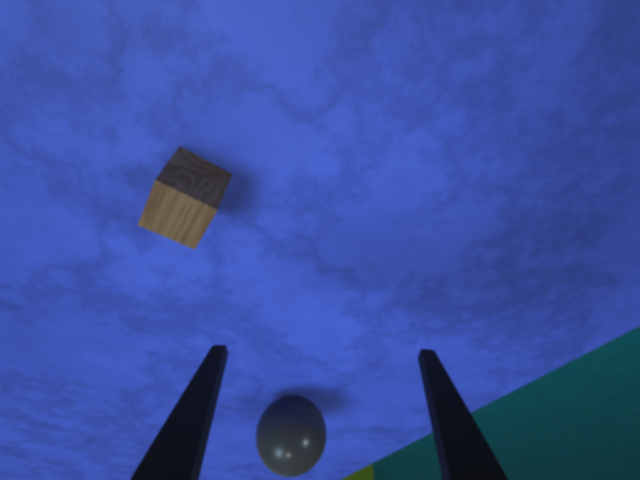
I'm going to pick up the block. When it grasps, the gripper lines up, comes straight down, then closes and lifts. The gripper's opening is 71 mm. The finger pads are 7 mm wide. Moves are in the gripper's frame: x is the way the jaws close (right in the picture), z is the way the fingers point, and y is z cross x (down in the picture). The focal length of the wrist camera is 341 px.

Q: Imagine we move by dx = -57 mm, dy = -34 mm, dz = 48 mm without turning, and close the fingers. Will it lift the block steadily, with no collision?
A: Yes

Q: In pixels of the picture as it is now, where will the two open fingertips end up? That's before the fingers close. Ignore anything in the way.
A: [100, 196] and [272, 199]

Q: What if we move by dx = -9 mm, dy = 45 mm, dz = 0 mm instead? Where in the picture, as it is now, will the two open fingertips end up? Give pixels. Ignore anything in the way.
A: [224, 400] and [379, 404]

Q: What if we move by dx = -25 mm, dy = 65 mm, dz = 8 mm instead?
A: [204, 400] and [341, 403]

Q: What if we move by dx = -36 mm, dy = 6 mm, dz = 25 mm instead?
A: [160, 303] and [321, 307]

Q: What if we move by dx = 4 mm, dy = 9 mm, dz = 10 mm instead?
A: [246, 336] and [419, 340]

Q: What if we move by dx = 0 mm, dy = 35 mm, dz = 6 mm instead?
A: [243, 379] and [400, 382]

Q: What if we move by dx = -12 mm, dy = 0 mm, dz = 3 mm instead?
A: [196, 340] and [384, 344]
